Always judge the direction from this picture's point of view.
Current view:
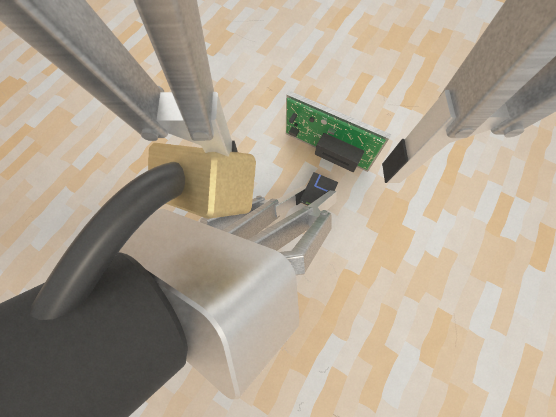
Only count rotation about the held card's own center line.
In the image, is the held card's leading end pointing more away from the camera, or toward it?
Away
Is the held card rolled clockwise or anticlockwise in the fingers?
Clockwise
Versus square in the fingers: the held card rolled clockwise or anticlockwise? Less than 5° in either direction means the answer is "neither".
Clockwise
